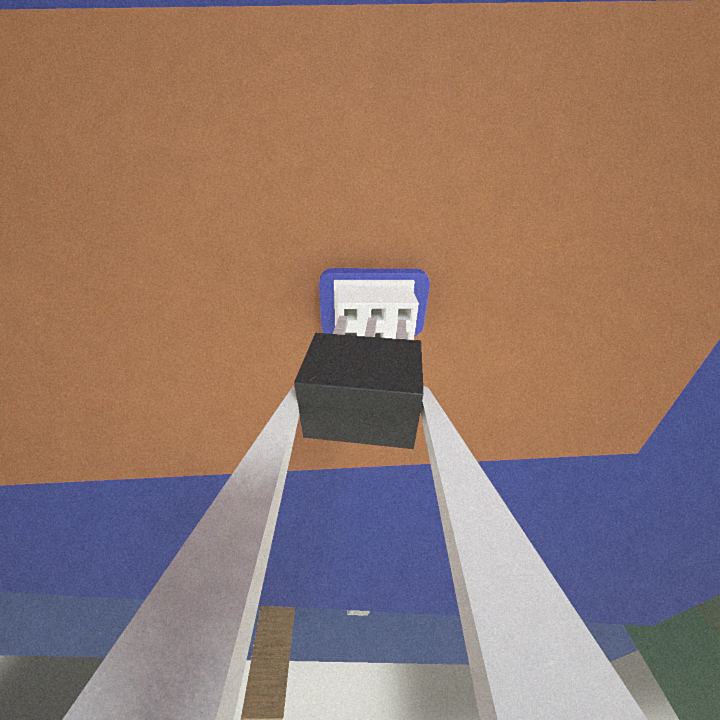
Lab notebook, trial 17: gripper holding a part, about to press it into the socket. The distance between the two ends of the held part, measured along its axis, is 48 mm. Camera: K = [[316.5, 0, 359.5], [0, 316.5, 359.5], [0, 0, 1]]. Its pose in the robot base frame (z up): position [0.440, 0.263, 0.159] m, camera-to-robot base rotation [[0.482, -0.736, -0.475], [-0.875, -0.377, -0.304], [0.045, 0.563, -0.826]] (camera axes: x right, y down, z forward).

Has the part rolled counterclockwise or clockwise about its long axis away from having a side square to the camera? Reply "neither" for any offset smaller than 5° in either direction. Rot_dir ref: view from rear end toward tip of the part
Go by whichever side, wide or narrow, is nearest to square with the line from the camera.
Counterclockwise

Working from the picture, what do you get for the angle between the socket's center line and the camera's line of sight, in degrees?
29°

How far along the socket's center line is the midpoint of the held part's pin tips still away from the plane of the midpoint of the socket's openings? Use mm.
10.4 mm

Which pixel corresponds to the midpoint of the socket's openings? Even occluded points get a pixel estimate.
[377, 327]

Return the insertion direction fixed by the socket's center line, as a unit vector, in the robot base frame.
[0.00, 0.00, -1.00]

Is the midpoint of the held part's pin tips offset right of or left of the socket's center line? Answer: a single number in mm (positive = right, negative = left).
-2.6

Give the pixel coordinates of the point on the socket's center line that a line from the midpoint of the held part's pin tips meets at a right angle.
[379, 338]

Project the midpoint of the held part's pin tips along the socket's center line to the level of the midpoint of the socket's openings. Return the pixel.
[370, 322]

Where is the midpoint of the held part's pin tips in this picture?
[372, 333]

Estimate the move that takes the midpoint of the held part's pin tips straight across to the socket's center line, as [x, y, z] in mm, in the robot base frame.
[-0.8, -4.1, 0.0]

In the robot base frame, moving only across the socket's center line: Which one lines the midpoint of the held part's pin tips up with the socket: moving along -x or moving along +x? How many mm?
-x, 0.8 mm

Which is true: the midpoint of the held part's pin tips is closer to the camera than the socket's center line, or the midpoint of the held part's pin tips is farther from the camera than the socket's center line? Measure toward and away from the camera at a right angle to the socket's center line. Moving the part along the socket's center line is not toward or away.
Closer

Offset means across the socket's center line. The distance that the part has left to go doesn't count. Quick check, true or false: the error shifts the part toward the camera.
True

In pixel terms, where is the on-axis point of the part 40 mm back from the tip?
[360, 401]

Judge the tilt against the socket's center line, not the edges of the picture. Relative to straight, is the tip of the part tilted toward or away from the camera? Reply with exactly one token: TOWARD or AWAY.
TOWARD

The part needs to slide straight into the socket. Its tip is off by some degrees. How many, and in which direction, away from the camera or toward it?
2 degrees, toward the camera.

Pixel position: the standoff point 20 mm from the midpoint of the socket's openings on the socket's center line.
[381, 351]

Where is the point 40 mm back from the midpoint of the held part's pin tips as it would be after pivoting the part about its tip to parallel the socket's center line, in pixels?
[381, 395]

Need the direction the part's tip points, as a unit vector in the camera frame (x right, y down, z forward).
[0.12, -0.61, 0.78]

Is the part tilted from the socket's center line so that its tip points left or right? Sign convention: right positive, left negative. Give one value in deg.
+10

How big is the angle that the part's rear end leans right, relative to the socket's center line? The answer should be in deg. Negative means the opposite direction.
-10

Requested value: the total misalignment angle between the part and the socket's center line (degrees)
10°
